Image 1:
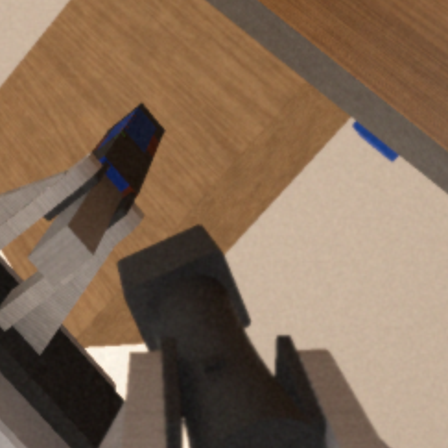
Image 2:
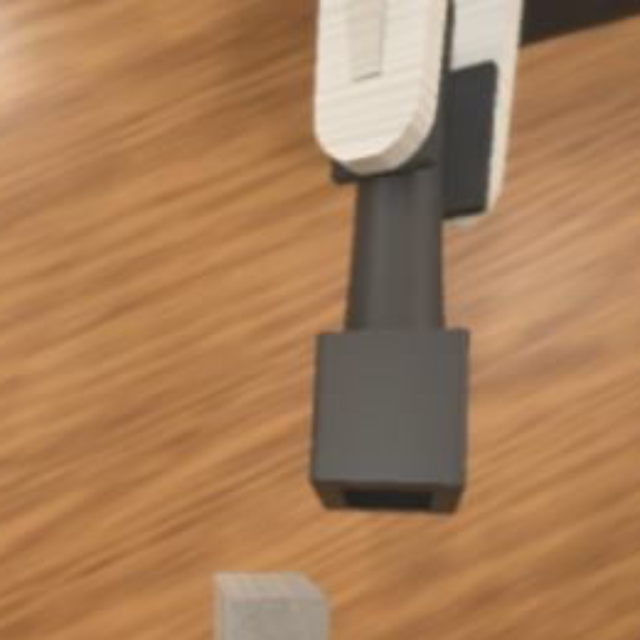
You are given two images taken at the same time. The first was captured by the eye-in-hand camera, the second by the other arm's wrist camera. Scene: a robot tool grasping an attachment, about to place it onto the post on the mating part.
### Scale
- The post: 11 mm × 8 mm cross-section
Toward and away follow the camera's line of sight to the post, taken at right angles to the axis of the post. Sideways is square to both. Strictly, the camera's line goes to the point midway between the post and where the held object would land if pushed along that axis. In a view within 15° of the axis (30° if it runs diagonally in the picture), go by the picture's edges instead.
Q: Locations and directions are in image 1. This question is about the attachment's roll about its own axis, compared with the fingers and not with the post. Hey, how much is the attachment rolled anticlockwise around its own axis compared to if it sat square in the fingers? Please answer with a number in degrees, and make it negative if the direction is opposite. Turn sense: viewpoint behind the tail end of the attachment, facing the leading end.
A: 22.4

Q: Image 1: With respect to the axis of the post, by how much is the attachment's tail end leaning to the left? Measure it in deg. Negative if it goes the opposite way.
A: -10.9

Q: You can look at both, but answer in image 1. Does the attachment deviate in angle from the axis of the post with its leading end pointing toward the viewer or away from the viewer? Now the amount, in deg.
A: Away, 9.8°

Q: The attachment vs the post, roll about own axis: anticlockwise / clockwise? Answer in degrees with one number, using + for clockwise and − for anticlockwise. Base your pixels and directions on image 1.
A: 17.6
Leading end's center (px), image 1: (173, 275)
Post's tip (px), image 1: (60, 256)
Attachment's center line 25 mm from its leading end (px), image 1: (200, 335)
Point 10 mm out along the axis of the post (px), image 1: (46, 279)
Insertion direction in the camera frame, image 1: [0.10, -0.23, 0.97]
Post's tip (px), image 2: (267, 584)
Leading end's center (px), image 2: (387, 500)
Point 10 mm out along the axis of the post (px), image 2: (268, 467)
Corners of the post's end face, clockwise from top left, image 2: (214, 573), (302, 573), (328, 598), (226, 598)
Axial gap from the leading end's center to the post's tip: 5.7 mm
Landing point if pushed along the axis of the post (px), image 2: (385, 553)
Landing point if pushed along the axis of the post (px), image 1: (175, 263)
